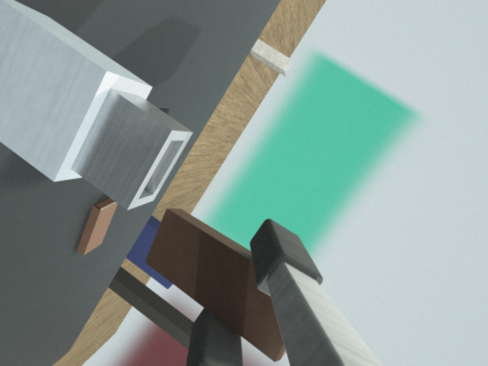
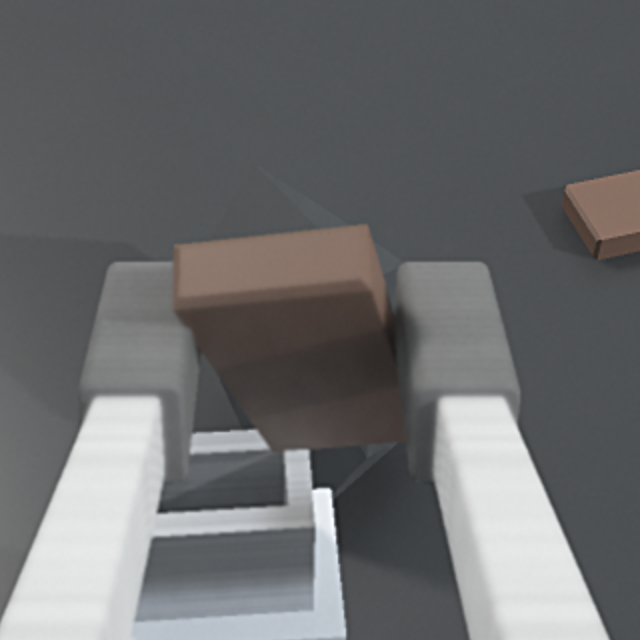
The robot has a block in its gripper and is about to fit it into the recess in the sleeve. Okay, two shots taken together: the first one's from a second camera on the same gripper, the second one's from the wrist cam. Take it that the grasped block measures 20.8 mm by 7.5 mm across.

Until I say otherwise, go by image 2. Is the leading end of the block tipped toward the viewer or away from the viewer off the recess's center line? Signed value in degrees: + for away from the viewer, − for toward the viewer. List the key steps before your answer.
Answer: Leading end at (345, 422)
50 mm back along its center line: (277, 282)
If it were straight, that would be at (359, 160)
The difference has a component of 99.0 px toward the viewer
At about 6.41 px/mm, that's 99.0 / 6.41 = 15.4 mm
Its tail end leans asin(15.4 / 50) = 18° that way, so its leading end points away from the viewer
So: 18
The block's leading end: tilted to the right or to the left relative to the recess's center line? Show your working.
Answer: Leading end at (345, 422)
50 mm back along its center line: (277, 282)
If it were straight, that would be at (359, 160)
The difference has a component of 86.1 px to the left
At about 9.08 px/mm, that's 86.1 / 9.08 = 9.5 mm
Its tail end leans asin(9.5 / 50) = 11° that way, so its leading end points to the right
So: Right
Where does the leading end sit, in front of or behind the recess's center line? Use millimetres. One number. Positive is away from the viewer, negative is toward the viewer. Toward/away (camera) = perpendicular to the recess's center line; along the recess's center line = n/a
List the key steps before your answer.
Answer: Image 2: leading end at (345, 422), recess at (206, 481)
Image 1: leading end at (161, 233), recess at (161, 169)
Let g be the gap along the axis, d the offset away from image 2's camera, and s the offset to the right in image 2
s ≈ 20.0 mm
In image 2 it looks 6.2 mm out along the axis: 0.55 g + 0.83 d - 0.08 s = 6.2
In image 1 it looks 13.4 mm out along the axis: 0.94 g + 0.32 d + 0.1 s = 13.4
Solving: g = 11.5 mm, d = 1.8 mm
So: 1.8
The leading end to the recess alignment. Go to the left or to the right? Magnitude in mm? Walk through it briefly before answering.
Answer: Leading end at (345, 422), recess at (206, 481)
Gap along the axis ≈ 11.5 mm
Pushed straight in, it lands at (342, 468)
Its miss has a component of 136.3 px to the right
Scale that way ≈ 6.8 px/mm
Offset = 136.3 / 6.8 = 20.0 mm
So: 20.0 mm left
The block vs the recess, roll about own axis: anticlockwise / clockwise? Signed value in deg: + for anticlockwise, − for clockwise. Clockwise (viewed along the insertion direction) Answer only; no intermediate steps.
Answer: -4
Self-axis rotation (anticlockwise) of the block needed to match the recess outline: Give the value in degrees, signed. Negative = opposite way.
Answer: 4
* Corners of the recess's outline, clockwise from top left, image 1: (171, 140), (184, 140), (153, 194), (138, 199)
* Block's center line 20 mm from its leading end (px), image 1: (203, 262)
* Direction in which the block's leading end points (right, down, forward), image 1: [-0.81, -0.40, 0.43]
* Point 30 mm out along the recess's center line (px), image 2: (196, 351)
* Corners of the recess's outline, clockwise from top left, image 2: (127, 457), (284, 448), (288, 506), (125, 516)
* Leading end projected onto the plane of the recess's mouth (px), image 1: (136, 215)
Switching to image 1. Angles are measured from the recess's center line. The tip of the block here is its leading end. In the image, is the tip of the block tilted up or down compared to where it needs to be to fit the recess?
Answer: down
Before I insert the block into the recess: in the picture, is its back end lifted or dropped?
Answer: Lifted
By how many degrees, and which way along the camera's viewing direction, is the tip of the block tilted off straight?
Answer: 21° away from the camera
